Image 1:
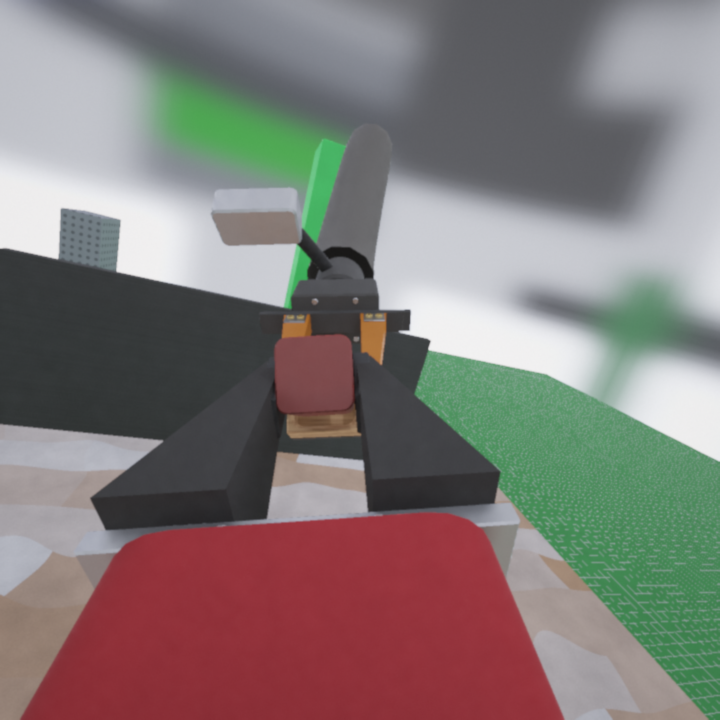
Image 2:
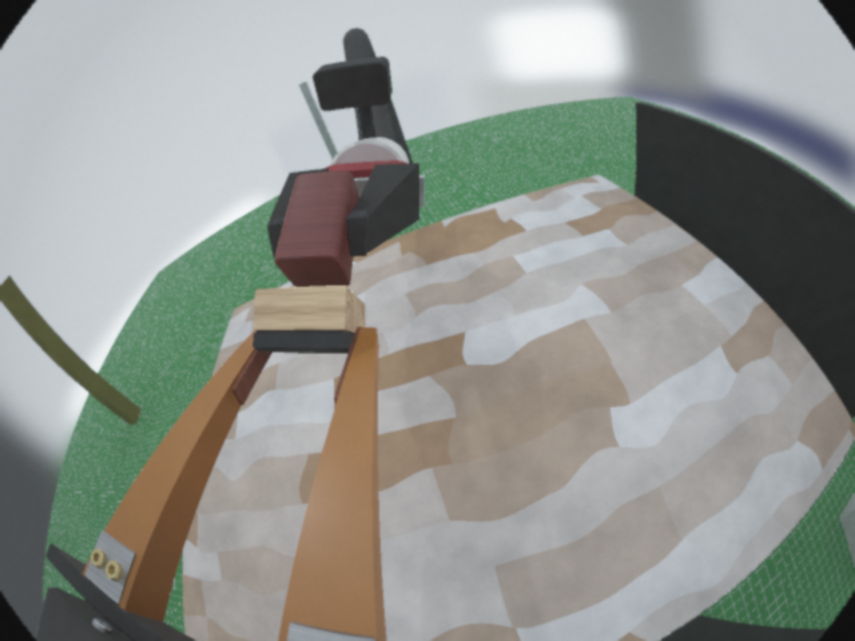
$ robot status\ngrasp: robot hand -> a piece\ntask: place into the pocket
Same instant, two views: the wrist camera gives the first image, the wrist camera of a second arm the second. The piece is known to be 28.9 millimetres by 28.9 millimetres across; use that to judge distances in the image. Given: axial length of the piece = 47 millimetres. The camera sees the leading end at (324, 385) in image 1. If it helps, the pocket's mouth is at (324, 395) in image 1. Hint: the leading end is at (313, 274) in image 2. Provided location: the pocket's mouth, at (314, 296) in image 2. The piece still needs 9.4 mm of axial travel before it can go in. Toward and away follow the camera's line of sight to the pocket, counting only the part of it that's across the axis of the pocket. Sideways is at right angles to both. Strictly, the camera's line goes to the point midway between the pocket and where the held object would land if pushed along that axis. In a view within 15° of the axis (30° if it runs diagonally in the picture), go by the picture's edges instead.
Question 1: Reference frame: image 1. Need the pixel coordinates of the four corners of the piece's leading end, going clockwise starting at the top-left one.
(295, 359), (350, 356), (353, 412), (296, 415)
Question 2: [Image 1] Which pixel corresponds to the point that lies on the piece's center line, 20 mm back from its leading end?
(320, 381)
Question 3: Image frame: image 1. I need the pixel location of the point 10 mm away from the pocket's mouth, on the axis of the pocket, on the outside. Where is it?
(322, 389)
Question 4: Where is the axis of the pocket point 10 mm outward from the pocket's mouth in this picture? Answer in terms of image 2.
(316, 274)
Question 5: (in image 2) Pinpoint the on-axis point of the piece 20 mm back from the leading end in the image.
(320, 235)
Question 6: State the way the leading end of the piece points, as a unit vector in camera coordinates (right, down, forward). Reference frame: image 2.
[0.00, 0.95, -0.32]
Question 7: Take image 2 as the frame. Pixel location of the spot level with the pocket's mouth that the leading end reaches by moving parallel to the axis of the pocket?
(312, 295)
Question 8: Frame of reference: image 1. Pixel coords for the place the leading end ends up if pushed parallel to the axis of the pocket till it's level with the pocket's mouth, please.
(325, 391)
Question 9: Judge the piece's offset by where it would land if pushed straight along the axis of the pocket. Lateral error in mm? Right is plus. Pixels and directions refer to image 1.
0.9 mm
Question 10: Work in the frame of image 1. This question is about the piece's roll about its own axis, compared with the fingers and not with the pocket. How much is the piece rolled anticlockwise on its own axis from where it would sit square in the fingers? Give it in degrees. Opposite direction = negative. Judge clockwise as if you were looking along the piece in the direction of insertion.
0
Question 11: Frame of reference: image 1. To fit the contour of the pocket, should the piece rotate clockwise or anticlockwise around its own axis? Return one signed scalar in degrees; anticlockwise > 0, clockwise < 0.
-1
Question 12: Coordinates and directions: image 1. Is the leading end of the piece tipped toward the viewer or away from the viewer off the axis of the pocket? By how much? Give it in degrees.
Away, 11 deg
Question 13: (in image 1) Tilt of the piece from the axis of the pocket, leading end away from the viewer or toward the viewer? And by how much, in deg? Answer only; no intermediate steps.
Away, 11 deg
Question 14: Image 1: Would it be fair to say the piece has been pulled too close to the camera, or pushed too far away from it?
pushed
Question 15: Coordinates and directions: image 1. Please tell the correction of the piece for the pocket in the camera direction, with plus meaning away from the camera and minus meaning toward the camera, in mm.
-1.9 mm
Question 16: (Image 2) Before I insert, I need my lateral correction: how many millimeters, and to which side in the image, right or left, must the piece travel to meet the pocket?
1.2 mm, right
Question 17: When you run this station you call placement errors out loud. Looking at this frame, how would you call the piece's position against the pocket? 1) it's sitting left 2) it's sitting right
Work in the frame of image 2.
1
